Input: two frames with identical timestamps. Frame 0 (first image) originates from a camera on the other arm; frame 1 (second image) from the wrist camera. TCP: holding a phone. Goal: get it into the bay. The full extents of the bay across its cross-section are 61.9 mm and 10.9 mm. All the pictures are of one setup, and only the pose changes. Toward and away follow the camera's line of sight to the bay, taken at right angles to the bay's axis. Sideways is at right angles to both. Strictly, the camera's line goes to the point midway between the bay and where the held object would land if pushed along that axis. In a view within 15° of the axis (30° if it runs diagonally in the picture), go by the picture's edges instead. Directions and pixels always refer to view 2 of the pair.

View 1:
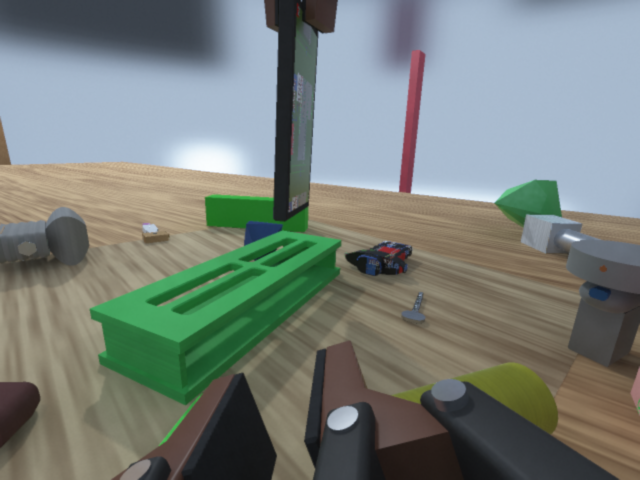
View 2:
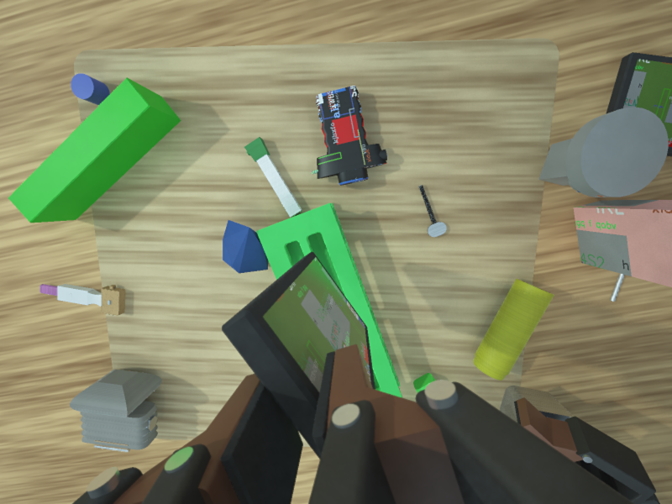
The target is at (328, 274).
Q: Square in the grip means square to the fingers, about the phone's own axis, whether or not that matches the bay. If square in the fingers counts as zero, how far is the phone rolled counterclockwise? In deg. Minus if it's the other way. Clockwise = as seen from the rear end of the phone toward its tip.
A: +17
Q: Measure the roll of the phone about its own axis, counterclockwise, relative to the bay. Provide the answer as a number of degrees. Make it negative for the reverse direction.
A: +15
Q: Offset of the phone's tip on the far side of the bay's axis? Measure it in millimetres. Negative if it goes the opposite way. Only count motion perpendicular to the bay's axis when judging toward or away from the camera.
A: +2.6
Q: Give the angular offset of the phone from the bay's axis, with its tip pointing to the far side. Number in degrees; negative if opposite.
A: +3
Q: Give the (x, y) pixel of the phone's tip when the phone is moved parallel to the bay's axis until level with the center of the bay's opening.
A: (337, 280)
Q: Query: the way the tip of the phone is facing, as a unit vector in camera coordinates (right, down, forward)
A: [0.06, -0.12, 0.99]
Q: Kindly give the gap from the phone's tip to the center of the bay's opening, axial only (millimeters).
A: 29.7

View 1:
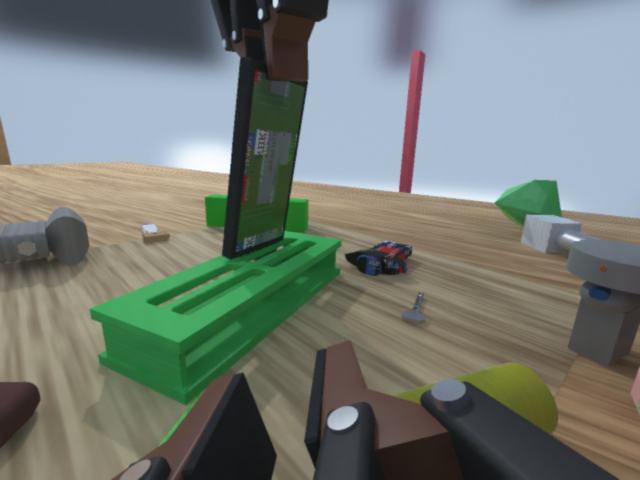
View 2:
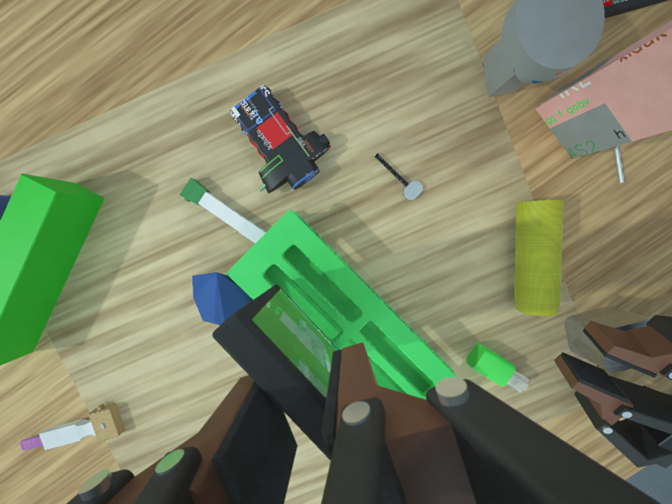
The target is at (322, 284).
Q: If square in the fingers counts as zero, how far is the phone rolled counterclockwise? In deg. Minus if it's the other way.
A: +24
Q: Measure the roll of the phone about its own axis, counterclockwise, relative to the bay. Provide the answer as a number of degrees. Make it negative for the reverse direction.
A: -2
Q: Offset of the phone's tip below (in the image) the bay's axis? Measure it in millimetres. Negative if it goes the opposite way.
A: +23.7
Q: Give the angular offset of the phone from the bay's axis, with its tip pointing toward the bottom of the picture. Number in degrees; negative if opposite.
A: +7
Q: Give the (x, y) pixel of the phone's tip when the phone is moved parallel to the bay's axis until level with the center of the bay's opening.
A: (304, 321)
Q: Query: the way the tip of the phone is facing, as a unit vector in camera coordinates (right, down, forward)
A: [-0.11, 0.05, 0.99]
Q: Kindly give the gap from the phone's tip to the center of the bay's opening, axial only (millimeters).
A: 1.5

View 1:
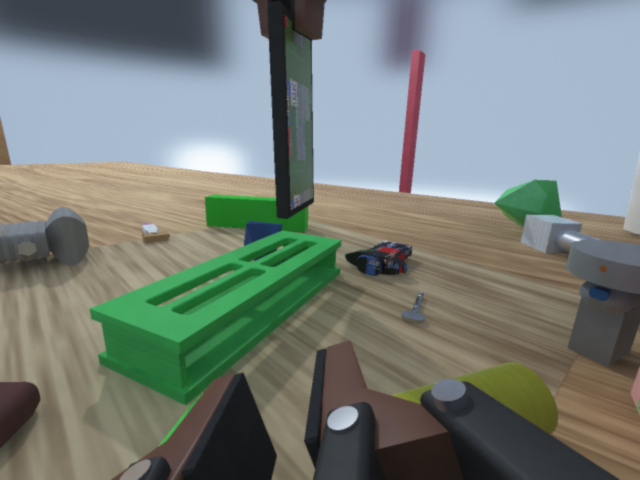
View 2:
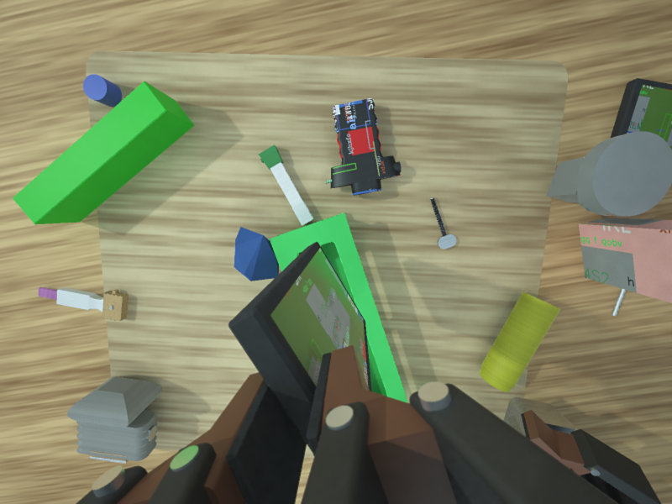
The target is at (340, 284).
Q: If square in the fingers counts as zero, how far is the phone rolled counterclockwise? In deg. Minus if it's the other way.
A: +12
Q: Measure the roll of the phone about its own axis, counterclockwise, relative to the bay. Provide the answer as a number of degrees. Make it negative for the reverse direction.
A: +12
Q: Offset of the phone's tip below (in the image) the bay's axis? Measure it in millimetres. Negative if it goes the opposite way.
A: -6.9
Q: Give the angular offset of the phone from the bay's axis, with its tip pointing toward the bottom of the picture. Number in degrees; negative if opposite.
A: -1
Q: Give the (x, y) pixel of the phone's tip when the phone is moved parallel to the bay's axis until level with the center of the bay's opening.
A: (337, 274)
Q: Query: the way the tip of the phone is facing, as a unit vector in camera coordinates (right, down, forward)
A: [0.06, -0.17, 0.98]
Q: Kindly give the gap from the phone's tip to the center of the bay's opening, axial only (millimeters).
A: 28.9

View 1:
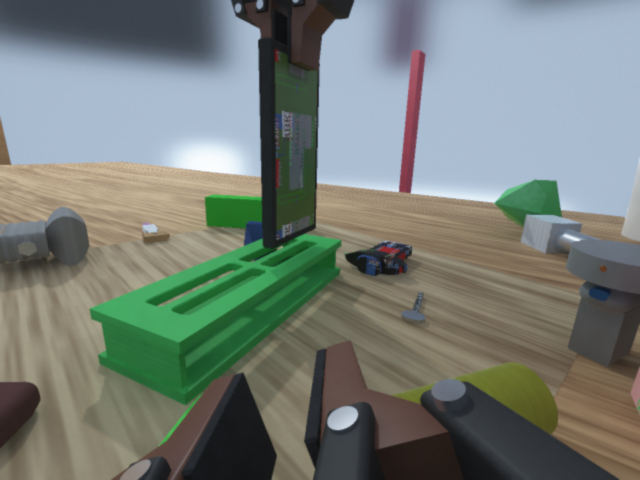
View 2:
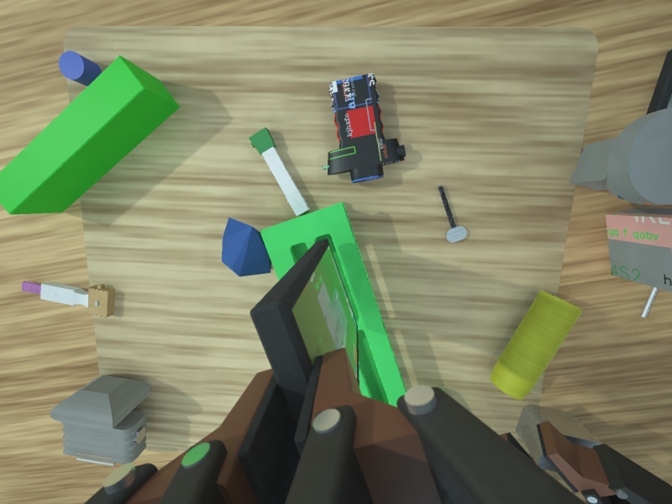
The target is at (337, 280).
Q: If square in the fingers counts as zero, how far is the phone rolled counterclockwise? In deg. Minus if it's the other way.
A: 0
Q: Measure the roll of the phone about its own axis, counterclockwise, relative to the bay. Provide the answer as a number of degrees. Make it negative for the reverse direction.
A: 0
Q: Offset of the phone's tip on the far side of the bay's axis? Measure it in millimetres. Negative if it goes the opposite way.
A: 0.0
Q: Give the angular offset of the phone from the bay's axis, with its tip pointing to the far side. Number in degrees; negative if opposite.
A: 0
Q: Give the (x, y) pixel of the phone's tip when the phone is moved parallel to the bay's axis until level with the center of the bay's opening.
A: (337, 280)
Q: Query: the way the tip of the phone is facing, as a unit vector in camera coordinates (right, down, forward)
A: [0.06, -0.17, 0.98]
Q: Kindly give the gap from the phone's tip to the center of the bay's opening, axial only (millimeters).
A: 10.8

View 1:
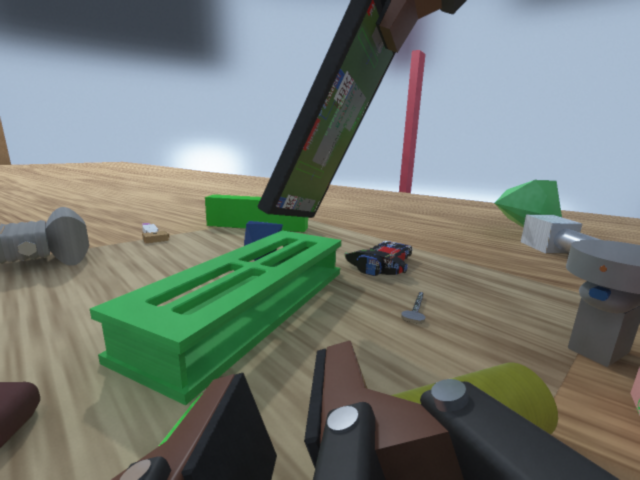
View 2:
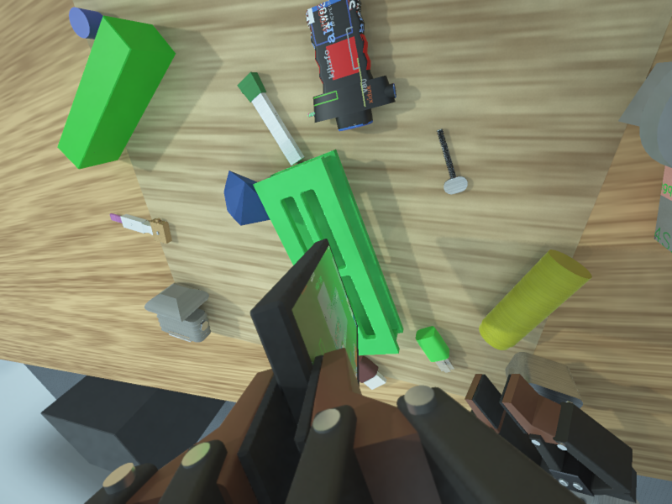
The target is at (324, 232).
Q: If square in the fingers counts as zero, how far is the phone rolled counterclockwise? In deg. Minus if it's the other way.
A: 0
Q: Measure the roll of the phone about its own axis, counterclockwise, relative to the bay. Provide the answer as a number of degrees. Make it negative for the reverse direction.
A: 0
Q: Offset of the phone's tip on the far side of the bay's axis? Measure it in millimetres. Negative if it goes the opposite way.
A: +5.2
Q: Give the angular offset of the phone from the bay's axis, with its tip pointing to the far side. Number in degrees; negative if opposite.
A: +25
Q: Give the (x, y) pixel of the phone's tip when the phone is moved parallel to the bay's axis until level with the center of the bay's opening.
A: (351, 258)
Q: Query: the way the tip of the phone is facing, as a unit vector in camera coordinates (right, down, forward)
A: [0.06, -0.17, 0.98]
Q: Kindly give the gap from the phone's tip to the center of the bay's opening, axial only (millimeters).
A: 33.1
